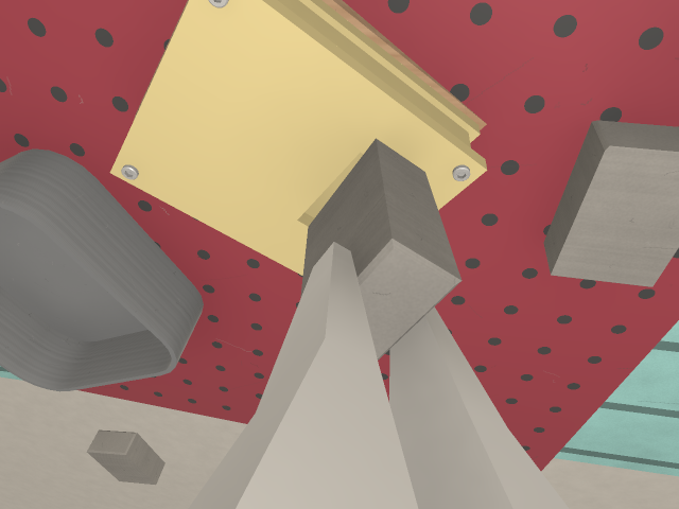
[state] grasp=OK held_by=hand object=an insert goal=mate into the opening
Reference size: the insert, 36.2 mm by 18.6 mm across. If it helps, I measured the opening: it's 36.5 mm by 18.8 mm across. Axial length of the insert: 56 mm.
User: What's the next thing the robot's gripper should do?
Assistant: Tilt the insert's rear end 5° left and 12° away from the camera, pivoting on its leading end. Move the insert 4.7 mm left and 8.2 mm away from the camera. Then push it straight in.
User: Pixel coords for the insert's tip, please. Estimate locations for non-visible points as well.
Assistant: (364, 198)
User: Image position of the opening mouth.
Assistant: (349, 203)
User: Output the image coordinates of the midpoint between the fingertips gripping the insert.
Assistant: (371, 278)
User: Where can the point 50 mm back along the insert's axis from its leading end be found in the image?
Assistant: (373, 302)
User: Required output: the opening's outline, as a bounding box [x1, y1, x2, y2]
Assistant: [297, 152, 407, 245]
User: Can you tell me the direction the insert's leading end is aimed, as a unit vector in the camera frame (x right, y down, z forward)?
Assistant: [0.00, -0.57, 0.82]
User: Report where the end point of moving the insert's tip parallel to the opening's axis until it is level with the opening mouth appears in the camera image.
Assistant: (365, 185)
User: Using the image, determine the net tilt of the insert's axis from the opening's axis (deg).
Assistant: 12°
